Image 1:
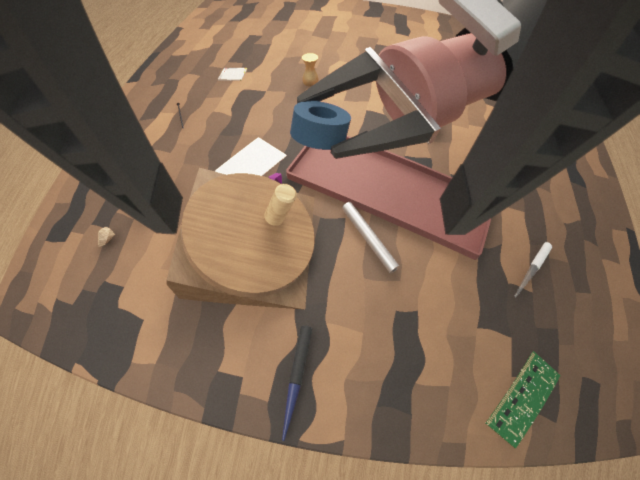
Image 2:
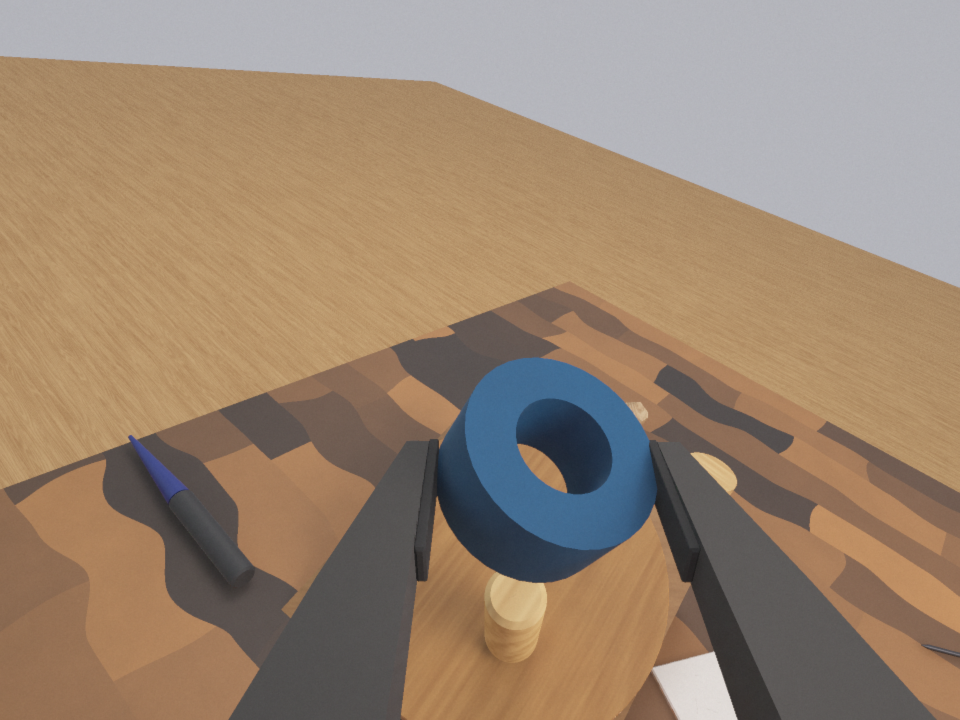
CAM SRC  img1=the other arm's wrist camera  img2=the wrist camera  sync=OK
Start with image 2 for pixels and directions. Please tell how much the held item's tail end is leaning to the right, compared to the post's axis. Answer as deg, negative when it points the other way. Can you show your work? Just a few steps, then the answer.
Leading end at (524, 486)
20 mm back along its center line: (564, 444)
If it were straight, that would be at (529, 438)
The difference has a component of 35.2 px to the right
At about 5.04 px/mm, that's 35.2 / 5.04 = 7.0 mm
Its tail end leans asin(7.0 / 20) = 20° that way, so its leading end points to the left
Answer: 20

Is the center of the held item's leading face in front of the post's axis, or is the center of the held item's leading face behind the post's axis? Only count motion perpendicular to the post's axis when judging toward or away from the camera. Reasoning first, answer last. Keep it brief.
Image 2: leading end at (524, 486), post at (515, 594)
Image 1: leading end at (317, 136), post at (286, 192)
Let g be the gap along the axis, d the offset away from image 2's camera, and s the offset to the right in image 2
s ≈ -1.0 mm
In image 2 it looks 22.6 mm out along the axis: 0.31 g + 0.95 d + 0.01 s = 22.6
In image 1 it looks 48.5 mm out along the axis: 0.62 g - 0.52 d + 0.58 s = 48.5
Solving: g = 77.8 mm, d = -1.6 mm
Answer: In front

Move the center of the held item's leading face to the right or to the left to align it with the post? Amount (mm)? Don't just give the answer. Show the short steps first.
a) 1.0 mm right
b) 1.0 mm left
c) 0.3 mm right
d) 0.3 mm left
Leading end at (524, 486), post at (515, 594)
Gap along the axis ≈ 77.3 mm
Pushed straight on, it lands at (512, 598)
Its miss has a component of 3.1 px to the left
Scale that way ≈ 3.08 px/mm
Offset = 3.1 / 3.08 = 1.0 mm
Answer: a
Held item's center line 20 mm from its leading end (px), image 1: (322, 112)
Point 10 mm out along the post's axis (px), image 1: (289, 185)
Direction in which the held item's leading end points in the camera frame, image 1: [-0.18, 0.72, 0.67]
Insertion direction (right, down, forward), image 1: [-0.35, 0.45, 0.82]
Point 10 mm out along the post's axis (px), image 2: (517, 584)
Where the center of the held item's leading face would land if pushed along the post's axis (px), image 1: (288, 192)
